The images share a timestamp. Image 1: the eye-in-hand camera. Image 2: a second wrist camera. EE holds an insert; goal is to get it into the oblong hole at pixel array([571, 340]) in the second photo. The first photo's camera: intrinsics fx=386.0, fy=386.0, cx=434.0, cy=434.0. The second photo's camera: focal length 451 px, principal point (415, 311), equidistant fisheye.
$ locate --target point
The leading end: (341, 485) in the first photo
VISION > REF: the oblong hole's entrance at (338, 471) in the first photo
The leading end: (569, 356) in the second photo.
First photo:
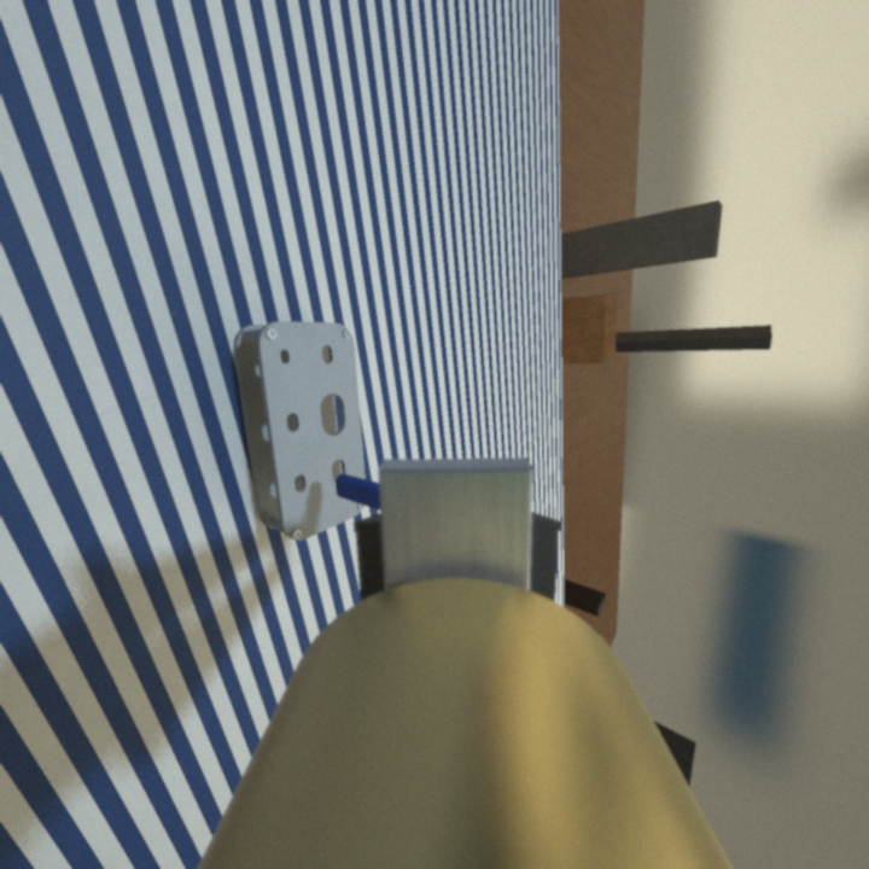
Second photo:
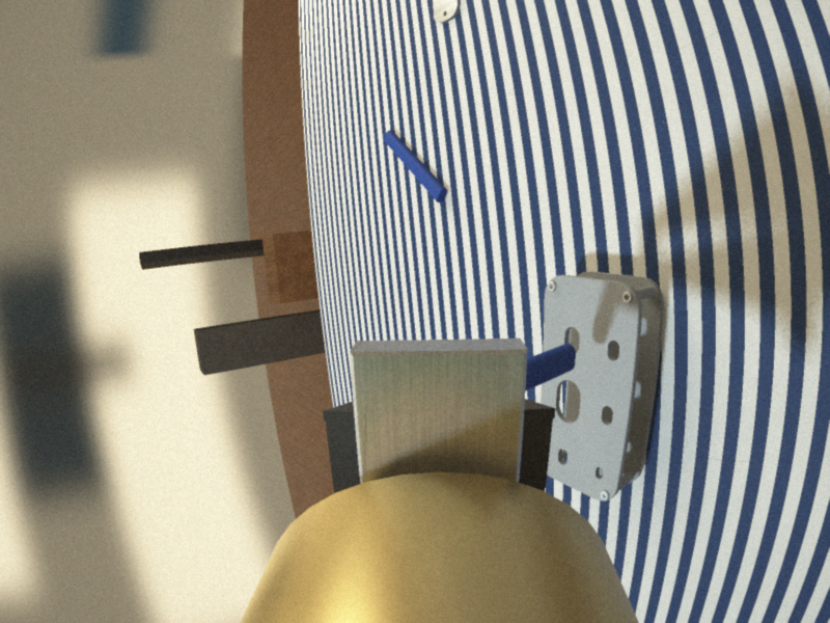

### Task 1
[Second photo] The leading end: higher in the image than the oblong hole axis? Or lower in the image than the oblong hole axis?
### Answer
lower

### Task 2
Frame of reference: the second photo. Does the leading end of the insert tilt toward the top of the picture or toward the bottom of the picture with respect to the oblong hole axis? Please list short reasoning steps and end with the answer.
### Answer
Leading end at (569, 356)
20 mm back along its center line: (538, 369)
If it were straight, that would be at (537, 367)
The difference has a component of 2.1 px toward the bottom of the picture
At about 2.62 px/mm, that's 2.1 / 2.62 = 0.8 mm
Its back end leans asin(0.8 / 20) = 2° that way, so its leading end points toward the top of the picture
Final answer: up

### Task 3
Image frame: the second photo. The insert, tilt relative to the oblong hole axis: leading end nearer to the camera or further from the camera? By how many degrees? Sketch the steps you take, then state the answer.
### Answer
If it were straight, the insert would be seen about 40° from end-on
It's seen about 39° from end-on
Its back end leans 40 - 39 = 1° nearer to the camera, so its leading end points further from the camera
Final answer: 1° further

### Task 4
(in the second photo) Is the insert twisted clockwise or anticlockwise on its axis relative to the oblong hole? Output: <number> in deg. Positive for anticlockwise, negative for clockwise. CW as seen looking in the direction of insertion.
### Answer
-1

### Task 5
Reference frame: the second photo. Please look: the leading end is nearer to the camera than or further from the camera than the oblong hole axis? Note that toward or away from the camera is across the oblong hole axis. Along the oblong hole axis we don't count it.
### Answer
nearer

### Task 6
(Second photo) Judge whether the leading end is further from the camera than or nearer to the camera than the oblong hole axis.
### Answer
nearer
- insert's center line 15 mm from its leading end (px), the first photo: (361, 491)
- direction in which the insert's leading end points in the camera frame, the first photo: [-0.75, -0.09, 0.65]
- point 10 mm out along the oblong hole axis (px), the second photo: (558, 344)
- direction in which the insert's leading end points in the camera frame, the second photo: [0.81, -0.17, 0.56]
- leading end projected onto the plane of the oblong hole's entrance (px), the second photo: (595, 347)
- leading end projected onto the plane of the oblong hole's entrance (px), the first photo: (316, 477)

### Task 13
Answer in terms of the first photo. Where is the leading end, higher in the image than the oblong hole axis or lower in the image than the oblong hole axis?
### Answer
lower
